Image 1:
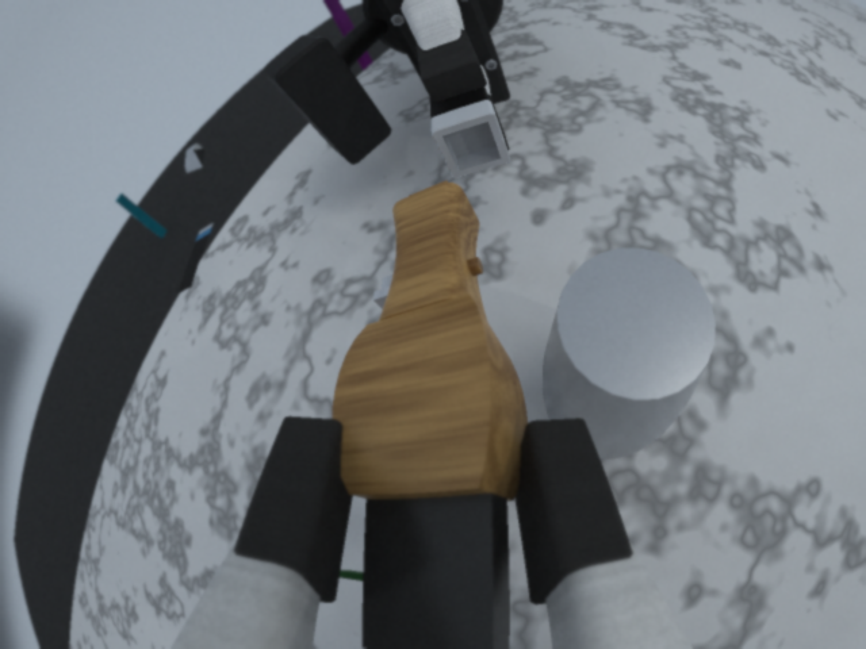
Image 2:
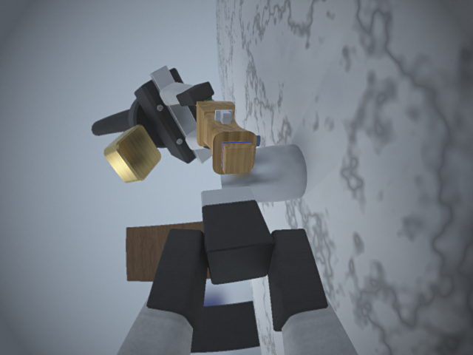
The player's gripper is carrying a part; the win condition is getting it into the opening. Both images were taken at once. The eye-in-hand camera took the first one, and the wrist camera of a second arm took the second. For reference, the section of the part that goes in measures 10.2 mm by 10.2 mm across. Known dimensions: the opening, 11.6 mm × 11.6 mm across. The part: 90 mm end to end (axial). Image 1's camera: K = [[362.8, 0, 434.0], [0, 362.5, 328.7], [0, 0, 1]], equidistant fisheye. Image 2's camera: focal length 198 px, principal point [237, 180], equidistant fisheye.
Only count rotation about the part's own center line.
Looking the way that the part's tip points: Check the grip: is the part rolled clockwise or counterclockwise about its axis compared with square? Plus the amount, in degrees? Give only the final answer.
Counterclockwise, 26.4°
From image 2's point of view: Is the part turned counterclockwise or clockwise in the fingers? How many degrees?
Clockwise, 26.4°
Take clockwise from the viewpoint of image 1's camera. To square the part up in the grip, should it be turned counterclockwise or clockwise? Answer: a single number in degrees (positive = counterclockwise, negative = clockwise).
-26.4
